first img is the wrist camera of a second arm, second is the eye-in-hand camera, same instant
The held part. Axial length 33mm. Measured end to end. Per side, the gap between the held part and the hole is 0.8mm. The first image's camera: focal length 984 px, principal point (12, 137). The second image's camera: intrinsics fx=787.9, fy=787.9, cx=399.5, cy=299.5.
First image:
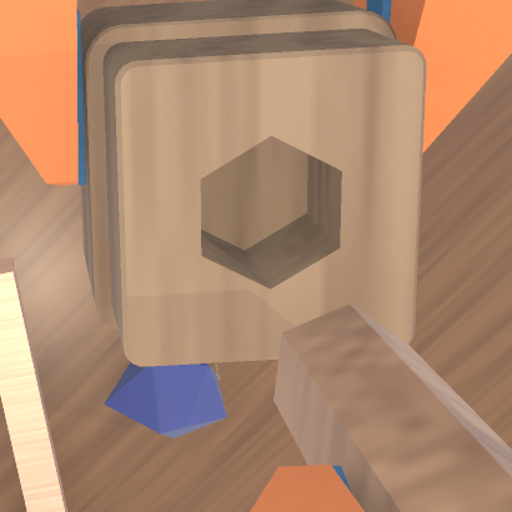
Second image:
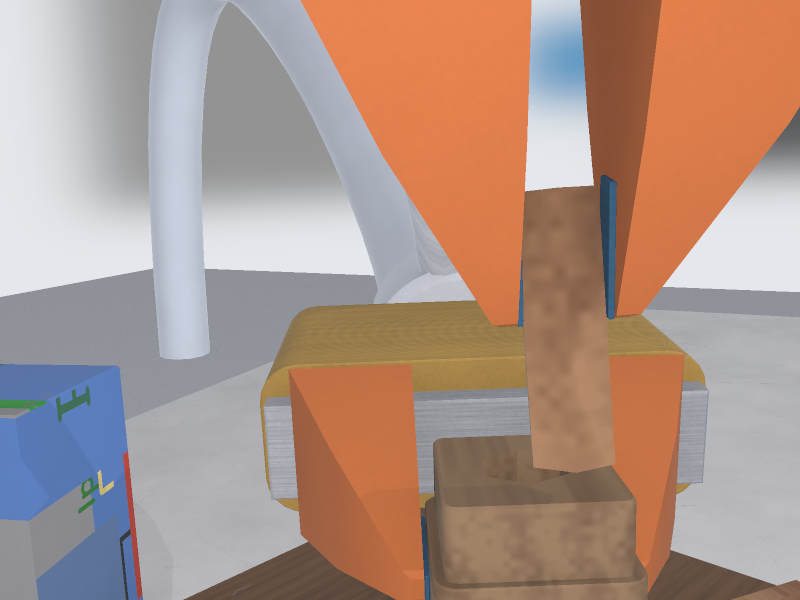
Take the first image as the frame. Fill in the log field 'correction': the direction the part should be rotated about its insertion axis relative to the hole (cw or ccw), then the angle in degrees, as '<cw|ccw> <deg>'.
ccw 7.9

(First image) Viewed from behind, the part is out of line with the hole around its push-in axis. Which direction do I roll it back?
Counterclockwise

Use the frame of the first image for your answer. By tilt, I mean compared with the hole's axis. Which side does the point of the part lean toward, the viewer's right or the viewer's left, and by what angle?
The viewer's right, 2.8°

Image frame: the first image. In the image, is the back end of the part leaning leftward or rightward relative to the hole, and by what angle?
Leftward, 2.8°

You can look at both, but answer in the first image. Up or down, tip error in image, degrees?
Down 5.2°

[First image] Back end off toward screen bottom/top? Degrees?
Toward screen top, 5.2°

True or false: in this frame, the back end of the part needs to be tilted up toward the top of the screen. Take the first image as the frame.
False

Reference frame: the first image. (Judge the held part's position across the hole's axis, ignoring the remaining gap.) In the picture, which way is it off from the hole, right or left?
right

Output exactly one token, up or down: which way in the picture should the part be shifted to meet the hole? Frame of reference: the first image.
up
